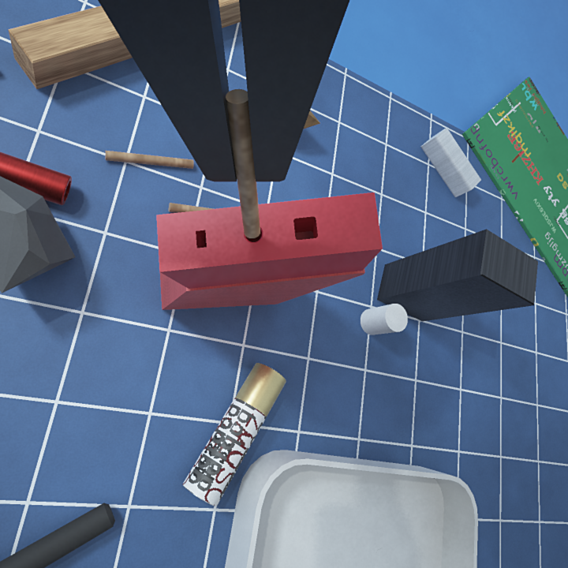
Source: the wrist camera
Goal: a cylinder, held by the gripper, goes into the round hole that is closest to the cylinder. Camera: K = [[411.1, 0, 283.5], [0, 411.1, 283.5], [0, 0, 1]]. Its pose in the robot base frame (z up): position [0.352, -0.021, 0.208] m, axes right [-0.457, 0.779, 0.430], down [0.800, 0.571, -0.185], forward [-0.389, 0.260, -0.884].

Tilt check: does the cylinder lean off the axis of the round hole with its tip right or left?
Left
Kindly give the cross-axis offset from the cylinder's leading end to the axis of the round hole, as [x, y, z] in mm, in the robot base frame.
[-0.5, -0.4, 0.0]
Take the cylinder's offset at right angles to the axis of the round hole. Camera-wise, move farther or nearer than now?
Farther
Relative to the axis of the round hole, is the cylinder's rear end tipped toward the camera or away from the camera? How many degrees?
Away, 20°
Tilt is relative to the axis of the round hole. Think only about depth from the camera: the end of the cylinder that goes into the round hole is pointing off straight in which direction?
Toward the camera
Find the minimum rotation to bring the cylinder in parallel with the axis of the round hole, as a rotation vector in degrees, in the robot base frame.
[-9, 17, 10]
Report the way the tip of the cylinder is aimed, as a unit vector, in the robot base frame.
[0.07, 0.51, -0.86]
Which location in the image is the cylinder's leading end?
(252, 231)
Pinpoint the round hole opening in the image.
(253, 233)
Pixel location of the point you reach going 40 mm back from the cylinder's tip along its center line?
(239, 110)
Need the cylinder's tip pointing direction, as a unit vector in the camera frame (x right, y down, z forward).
[0.00, 0.51, 0.86]
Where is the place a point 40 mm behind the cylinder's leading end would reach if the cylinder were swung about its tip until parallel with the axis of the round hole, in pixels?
(232, 173)
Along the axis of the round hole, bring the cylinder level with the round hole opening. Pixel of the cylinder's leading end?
(253, 235)
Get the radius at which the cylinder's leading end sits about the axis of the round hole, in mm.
1 mm
